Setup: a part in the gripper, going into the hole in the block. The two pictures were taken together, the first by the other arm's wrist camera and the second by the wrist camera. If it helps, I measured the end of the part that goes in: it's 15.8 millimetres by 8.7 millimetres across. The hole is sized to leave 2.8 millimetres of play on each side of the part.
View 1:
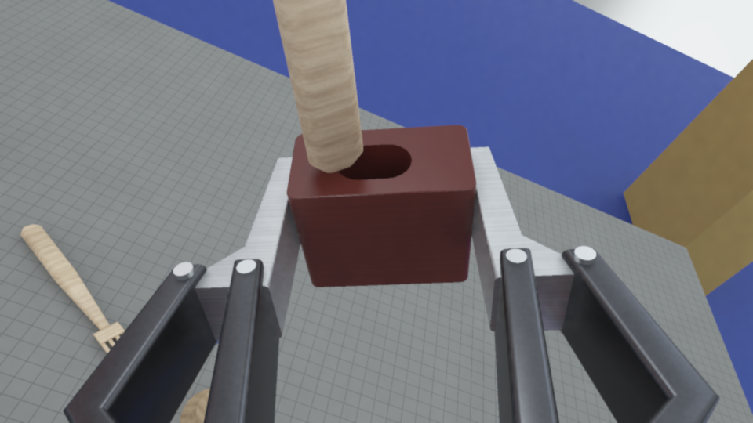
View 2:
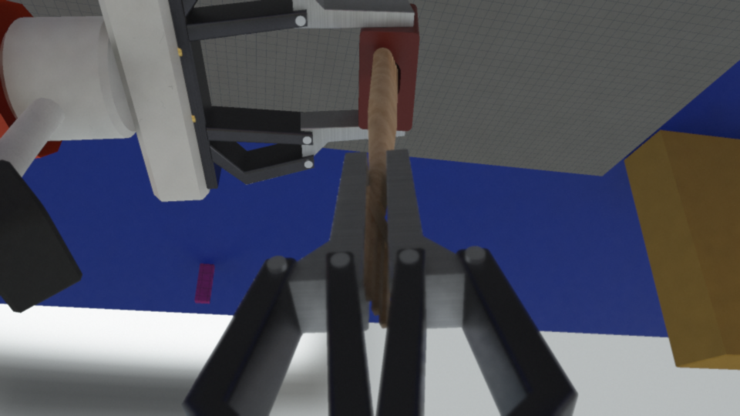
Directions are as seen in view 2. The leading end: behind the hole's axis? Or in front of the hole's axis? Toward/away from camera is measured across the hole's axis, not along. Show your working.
View 2: leading end at [385, 60], hole at [385, 80]
View 1: leading end at [337, 164], hole at [373, 161]
Let g be the gap along the axis, d the offset away from view 2's camera, and s the offset to the right in view 2
s ≈ -0.5 mm
In view 2 it looks -9.2 mm out along the axis: 0.42 g + 0.91 d = -9.2
In view 1 it looks 0.3 mm out along the axis: 0.75 g - 0.05 d + 0.66 s = 0.3
Solving: g = 0.2 mm, d = -10.2 mm
Final answer: In front

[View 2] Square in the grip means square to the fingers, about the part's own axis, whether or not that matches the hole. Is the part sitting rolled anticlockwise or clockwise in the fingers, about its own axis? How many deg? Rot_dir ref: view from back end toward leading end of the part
17° anticlockwise

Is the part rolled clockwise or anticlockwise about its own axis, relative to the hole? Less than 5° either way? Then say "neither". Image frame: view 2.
Anticlockwise

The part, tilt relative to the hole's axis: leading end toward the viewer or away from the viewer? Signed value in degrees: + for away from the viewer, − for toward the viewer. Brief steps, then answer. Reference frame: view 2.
If it were straight, the part would be seen about 23° from end-on
It's seen about 23° from end-on
Its back end leans 23 - 23 = 0°
Final answer: 0
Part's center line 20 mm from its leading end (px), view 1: [327, 106]
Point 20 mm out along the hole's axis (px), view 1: [367, 103]
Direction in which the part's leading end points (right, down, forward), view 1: [0.08, 0.68, 0.73]
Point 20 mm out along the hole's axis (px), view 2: [384, 99]
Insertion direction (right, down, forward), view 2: [0.05, -0.62, 0.78]
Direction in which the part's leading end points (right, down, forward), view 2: [0.05, -0.62, 0.78]
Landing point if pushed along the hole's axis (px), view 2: [385, 60]
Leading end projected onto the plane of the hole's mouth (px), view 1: [337, 164]
